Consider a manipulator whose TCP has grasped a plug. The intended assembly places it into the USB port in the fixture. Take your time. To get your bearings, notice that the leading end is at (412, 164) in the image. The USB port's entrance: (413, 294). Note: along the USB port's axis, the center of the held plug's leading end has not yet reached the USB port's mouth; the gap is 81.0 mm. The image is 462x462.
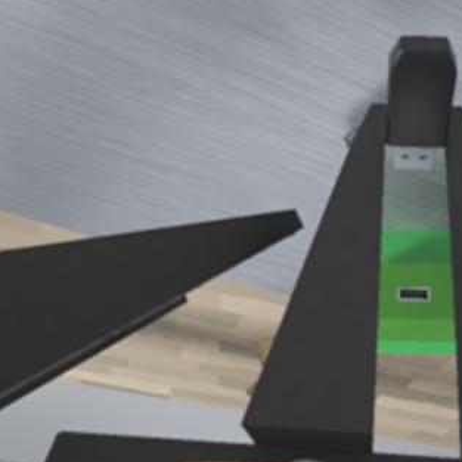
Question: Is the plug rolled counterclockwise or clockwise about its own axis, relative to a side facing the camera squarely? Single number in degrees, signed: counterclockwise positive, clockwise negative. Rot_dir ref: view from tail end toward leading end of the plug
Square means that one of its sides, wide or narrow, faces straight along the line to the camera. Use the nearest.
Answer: 5

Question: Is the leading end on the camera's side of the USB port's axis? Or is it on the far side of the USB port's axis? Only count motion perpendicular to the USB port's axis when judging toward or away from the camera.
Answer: Camera's side

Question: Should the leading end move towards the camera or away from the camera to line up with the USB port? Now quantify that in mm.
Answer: 2.3 mm away

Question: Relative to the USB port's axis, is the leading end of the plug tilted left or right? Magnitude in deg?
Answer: 5° left

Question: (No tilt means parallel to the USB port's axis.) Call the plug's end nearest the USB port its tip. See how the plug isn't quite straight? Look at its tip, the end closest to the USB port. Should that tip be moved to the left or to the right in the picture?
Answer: Right

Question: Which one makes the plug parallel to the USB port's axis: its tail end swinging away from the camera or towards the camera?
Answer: Away

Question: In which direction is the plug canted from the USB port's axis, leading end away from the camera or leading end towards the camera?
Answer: Away
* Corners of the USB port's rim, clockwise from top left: (399, 288), (428, 289), (428, 299), (399, 299)
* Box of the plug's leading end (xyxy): [393, 157, 432, 170]
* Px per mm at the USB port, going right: 2.3
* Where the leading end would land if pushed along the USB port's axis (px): (418, 299)
